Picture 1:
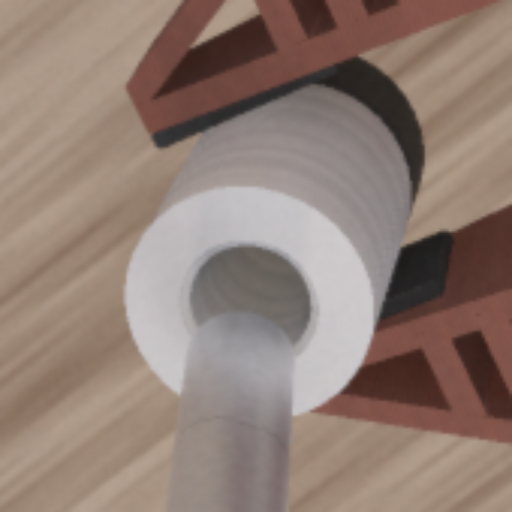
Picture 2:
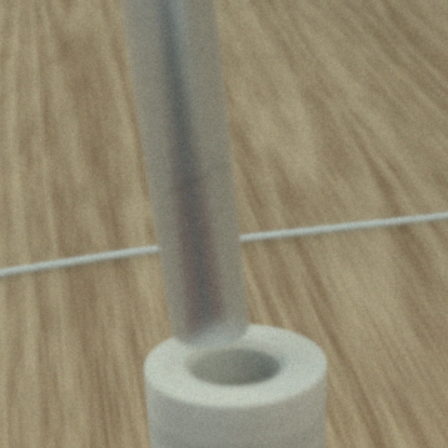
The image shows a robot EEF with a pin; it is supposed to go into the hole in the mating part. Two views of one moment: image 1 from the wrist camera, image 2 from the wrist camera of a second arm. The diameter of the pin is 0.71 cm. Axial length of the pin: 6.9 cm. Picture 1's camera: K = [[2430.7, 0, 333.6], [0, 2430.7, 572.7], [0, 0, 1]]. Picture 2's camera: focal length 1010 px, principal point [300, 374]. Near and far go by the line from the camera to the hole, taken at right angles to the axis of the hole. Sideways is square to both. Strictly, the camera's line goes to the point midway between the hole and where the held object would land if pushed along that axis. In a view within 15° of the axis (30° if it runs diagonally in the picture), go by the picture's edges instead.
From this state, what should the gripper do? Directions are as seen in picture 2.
Tilt the pin's back end 4.0° to the right and 6.8° further from the camera, pivoting on its leading end. Shift the pin 2 mm to the right and 1 mm nearer to the camera. Then guide it straight in.
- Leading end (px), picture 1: [240, 361]
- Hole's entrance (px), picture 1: [248, 306]
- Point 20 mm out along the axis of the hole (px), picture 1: [190, 439]
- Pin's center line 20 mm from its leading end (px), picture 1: [227, 503]
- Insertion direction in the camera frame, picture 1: [0.14, -0.48, 0.86]
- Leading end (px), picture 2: [210, 326]
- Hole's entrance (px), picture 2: [235, 362]
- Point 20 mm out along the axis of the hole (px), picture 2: [228, 145]
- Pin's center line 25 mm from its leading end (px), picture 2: [174, 51]
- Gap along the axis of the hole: 3 mm
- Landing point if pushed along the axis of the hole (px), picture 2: [211, 356]
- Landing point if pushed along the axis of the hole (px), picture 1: [248, 342]
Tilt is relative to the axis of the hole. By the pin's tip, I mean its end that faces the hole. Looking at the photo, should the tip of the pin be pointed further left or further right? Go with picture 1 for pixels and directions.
It should be pointed further right.
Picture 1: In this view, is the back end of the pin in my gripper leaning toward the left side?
No
